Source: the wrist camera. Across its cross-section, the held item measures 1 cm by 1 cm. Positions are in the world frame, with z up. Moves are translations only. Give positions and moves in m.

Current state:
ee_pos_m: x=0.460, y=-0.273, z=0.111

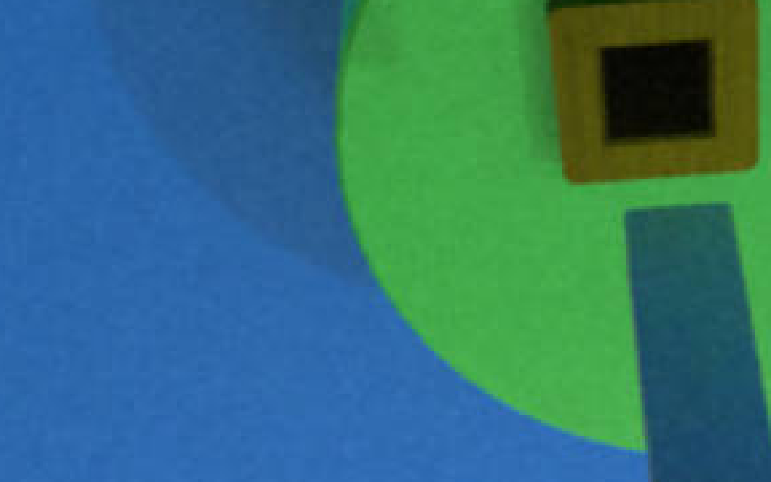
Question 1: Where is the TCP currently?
x=0.460, y=-0.273, z=0.111
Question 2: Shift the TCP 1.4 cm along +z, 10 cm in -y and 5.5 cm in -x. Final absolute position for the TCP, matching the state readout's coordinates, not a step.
x=0.405, y=-0.373, z=0.125
